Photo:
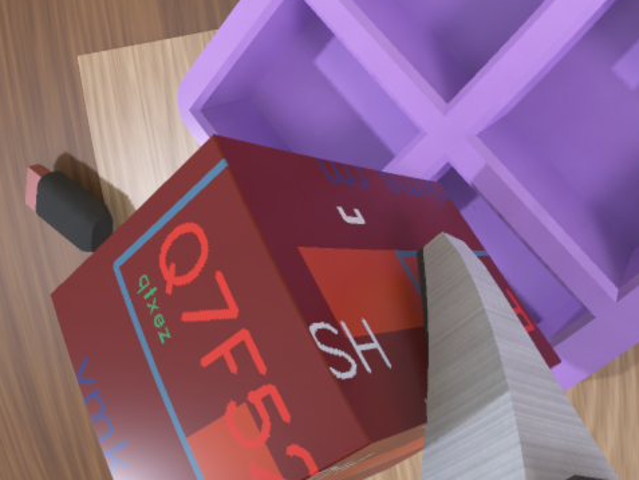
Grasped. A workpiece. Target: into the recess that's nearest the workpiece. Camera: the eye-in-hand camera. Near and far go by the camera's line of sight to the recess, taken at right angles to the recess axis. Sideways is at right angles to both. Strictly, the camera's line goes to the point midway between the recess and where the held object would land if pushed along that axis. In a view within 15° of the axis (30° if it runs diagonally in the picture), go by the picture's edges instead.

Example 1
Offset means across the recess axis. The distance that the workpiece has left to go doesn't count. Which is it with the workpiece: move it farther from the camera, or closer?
Move it farther from the camera, 1 mm.
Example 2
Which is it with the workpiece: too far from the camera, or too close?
Too close to the camera, 1 mm.
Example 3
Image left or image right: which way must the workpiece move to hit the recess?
Image left
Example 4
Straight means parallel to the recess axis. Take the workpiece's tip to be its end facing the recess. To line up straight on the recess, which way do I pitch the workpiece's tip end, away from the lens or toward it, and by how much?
Toward the lens, 13°
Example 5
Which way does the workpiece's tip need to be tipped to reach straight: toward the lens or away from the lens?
Toward the lens, by 13°.
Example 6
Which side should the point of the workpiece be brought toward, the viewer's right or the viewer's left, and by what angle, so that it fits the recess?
The viewer's left, 17°
